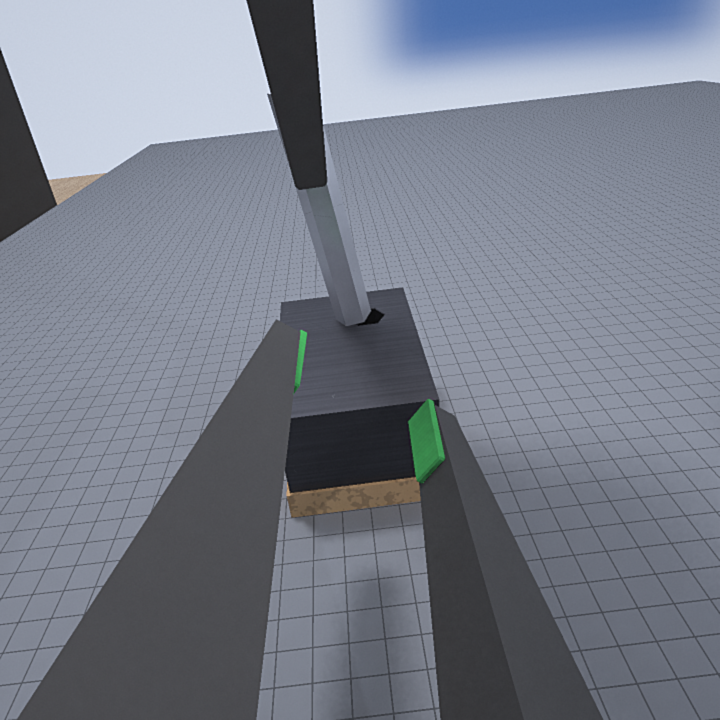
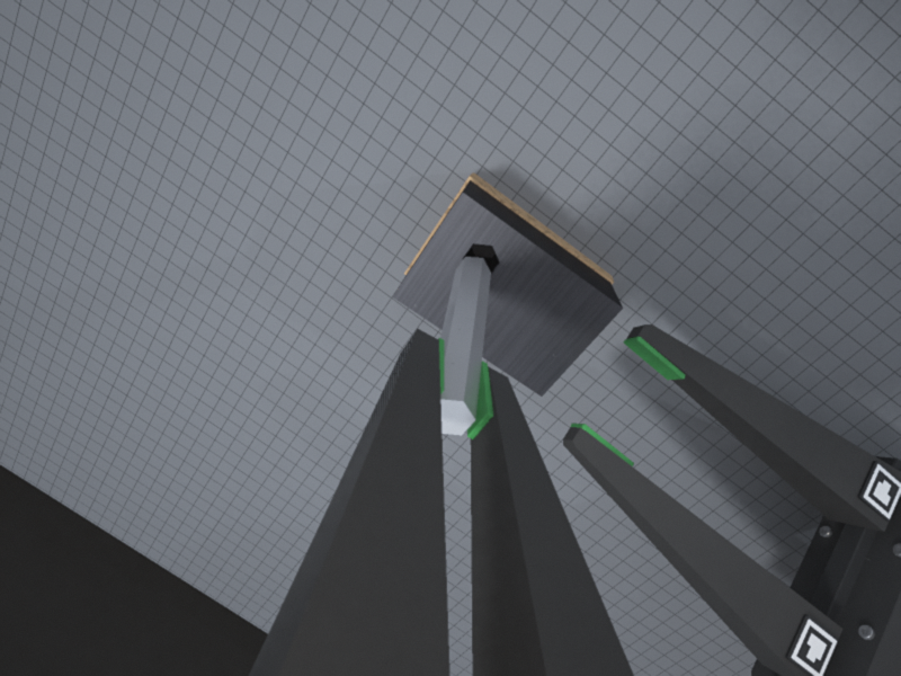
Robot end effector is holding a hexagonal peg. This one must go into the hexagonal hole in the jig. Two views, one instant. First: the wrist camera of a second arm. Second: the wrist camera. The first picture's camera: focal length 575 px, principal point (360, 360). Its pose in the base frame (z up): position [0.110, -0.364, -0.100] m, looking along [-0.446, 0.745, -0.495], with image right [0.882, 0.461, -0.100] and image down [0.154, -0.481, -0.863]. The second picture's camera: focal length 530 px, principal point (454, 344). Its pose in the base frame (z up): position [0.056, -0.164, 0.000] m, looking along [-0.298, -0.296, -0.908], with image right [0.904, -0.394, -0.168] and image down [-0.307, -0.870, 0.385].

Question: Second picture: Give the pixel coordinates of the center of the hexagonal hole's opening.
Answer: (481, 260)
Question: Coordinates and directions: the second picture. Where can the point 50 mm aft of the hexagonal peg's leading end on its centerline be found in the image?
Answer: (460, 349)
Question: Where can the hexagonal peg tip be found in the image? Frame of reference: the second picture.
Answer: (473, 271)
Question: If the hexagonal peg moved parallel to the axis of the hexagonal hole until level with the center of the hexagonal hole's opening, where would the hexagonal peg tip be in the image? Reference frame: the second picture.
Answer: (473, 270)
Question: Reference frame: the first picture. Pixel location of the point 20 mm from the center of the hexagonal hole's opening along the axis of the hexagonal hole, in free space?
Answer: (361, 266)
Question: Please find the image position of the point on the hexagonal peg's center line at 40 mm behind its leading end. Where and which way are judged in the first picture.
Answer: (325, 215)
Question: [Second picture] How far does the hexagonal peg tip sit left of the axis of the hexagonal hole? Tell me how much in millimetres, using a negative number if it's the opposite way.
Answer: 2
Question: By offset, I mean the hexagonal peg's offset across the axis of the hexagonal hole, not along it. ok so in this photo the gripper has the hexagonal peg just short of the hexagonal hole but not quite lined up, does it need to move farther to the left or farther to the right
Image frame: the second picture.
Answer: farther to the right
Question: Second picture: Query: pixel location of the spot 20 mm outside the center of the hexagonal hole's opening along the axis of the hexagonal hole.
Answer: (477, 277)
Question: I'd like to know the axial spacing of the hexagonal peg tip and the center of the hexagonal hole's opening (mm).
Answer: 1 mm
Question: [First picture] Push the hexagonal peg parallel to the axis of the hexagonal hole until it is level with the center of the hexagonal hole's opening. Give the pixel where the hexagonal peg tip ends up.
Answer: (353, 317)
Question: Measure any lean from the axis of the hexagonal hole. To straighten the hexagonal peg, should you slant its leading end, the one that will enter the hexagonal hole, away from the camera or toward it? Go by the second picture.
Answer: away
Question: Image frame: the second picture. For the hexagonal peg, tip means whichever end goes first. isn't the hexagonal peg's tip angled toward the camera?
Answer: yes
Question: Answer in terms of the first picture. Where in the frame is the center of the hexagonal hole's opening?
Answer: (366, 316)
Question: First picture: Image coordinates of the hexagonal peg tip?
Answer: (353, 315)
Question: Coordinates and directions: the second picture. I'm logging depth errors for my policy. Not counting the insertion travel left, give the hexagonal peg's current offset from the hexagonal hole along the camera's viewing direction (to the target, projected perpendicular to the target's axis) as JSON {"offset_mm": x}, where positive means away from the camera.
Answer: {"offset_mm": 4}
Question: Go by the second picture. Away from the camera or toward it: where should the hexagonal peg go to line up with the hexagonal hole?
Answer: Toward it
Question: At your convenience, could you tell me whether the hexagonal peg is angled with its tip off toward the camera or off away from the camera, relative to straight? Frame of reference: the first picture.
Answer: Away
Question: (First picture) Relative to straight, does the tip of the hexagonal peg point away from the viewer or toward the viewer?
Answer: away
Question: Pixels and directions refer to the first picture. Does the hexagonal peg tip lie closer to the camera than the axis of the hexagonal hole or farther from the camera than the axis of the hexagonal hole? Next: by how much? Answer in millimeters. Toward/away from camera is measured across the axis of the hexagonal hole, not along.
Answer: 0 mm
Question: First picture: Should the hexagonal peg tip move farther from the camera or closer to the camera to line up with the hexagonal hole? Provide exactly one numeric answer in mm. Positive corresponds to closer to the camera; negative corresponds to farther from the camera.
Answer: 0
